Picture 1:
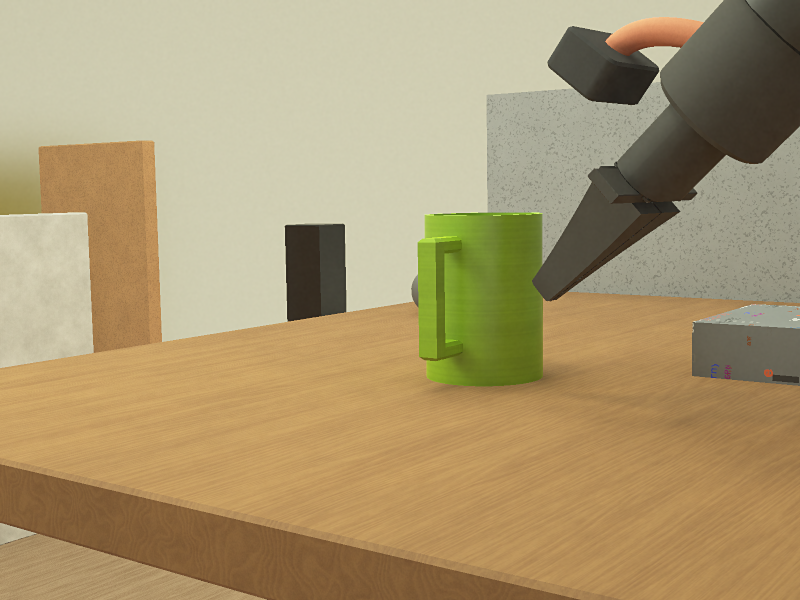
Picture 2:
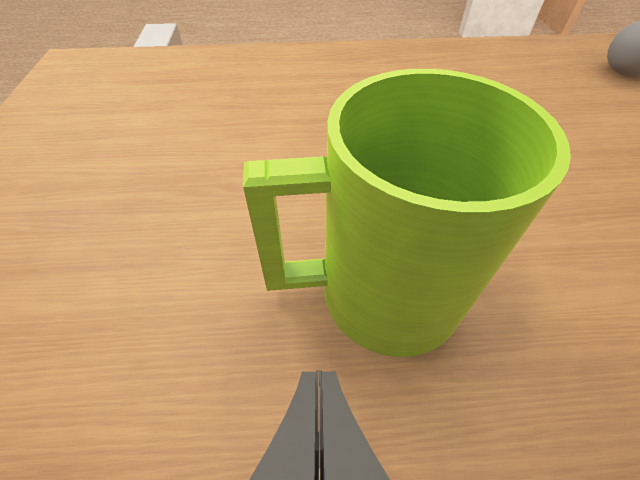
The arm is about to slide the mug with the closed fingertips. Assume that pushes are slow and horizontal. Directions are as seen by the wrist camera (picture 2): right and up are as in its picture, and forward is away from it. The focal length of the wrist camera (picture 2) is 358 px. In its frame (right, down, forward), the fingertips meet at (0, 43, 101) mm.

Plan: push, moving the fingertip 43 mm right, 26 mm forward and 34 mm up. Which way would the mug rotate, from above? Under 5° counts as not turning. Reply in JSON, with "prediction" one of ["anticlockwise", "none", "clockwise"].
{"prediction": "anticlockwise"}
